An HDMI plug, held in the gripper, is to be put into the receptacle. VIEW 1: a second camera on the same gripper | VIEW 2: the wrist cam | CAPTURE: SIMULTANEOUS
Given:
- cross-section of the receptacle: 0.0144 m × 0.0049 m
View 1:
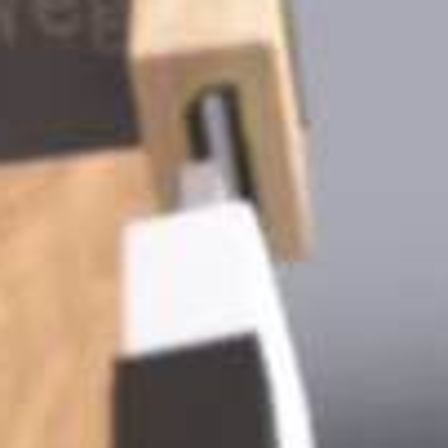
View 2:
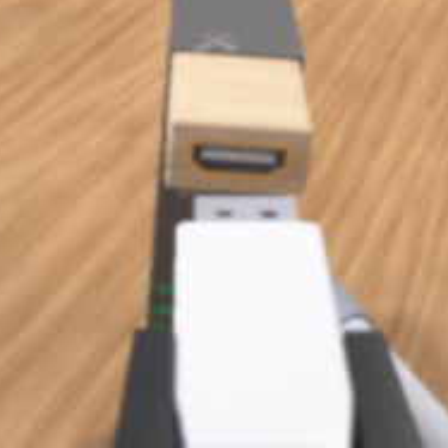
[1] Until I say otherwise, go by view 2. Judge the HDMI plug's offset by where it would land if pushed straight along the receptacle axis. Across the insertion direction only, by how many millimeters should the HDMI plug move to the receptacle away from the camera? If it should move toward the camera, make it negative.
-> -1 mm

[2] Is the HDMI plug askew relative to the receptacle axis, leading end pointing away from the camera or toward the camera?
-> away

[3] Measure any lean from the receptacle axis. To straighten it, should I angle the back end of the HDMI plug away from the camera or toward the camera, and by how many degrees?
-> Away from the camera, 2.2 degrees

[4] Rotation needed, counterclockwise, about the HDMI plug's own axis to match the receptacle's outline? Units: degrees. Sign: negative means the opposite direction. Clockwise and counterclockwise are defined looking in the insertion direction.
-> -4.2

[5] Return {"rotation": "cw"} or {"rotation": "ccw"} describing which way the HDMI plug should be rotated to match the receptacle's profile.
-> {"rotation": "cw"}
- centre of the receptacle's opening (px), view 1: (221, 159)
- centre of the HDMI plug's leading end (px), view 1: (207, 240)
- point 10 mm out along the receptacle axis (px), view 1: (223, 236)
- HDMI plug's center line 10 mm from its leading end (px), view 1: (213, 327)
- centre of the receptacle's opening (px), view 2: (238, 159)
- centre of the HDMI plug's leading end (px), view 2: (244, 208)
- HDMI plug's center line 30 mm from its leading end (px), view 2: (258, 374)
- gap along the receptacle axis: 10 mm
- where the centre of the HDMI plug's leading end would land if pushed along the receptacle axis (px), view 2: (241, 167)
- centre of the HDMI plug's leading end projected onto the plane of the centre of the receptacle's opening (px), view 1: (205, 167)
